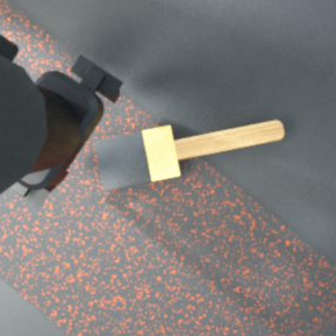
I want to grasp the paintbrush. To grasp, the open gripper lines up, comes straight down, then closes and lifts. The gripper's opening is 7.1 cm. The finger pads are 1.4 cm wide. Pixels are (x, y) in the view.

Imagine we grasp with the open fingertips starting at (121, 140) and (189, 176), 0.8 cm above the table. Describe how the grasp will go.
A finger hits the paintbrush on the way in.
